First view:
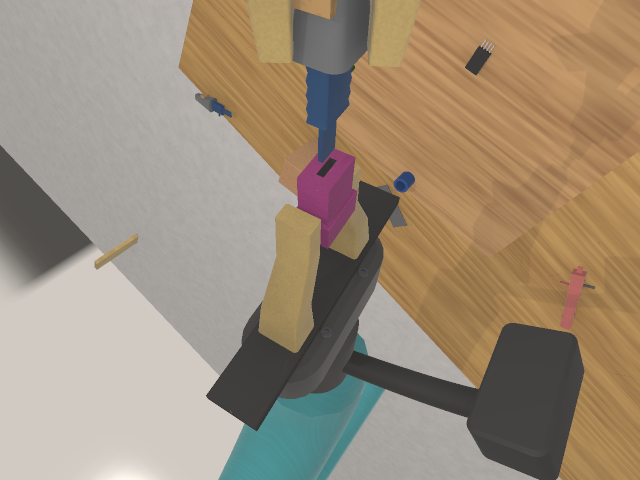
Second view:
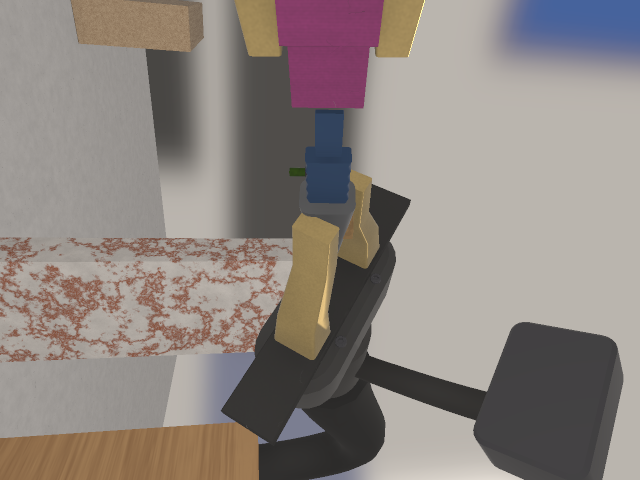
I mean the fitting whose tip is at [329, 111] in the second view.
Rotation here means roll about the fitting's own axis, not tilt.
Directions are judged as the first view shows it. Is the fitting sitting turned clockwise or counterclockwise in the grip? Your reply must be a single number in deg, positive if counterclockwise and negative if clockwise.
-28
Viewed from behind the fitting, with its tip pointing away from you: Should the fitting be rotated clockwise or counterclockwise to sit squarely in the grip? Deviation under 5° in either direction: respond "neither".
counterclockwise
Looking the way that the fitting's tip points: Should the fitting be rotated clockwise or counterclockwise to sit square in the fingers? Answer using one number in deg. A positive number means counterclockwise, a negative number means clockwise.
28
